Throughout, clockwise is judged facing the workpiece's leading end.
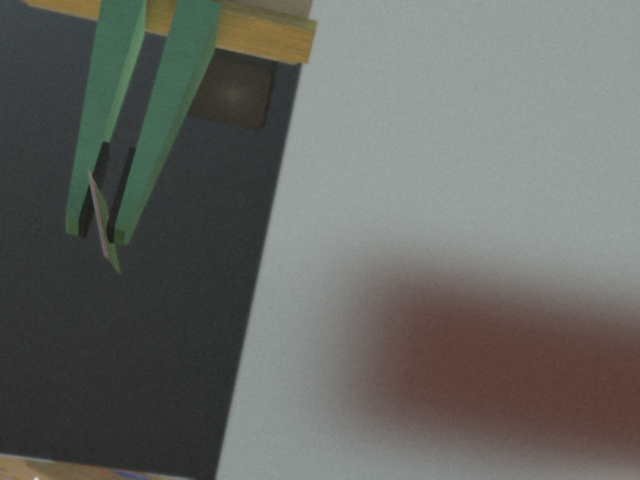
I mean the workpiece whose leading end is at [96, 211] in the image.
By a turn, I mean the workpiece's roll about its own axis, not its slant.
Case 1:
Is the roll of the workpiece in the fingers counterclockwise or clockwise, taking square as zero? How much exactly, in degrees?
Counterclockwise, 24°
